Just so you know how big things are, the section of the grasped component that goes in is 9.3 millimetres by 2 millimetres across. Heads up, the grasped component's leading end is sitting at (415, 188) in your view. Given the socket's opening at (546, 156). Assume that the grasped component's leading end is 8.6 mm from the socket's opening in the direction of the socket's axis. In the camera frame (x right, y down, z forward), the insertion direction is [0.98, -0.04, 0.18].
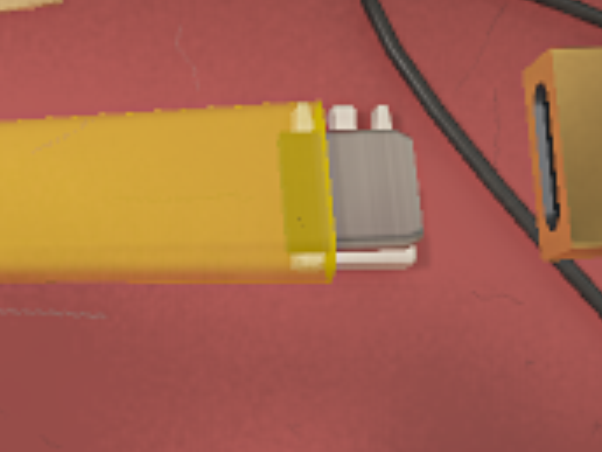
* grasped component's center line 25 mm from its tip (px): (66, 198)
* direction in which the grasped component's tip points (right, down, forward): [0.98, -0.02, 0.18]
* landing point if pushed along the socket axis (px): (528, 183)
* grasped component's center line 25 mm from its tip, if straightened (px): (66, 203)
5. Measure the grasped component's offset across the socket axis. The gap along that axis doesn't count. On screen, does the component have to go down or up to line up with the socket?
Up
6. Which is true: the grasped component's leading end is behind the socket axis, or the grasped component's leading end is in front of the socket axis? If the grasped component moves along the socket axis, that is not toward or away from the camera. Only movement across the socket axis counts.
behind
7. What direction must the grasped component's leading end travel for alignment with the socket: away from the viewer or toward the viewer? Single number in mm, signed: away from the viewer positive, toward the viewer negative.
-4.5
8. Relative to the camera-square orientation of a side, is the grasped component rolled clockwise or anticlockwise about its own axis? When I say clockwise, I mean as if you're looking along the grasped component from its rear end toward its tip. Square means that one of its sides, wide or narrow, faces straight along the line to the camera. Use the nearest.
anticlockwise
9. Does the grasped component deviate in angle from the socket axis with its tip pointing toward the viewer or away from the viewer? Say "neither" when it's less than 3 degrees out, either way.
neither
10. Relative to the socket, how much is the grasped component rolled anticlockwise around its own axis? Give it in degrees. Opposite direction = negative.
+11
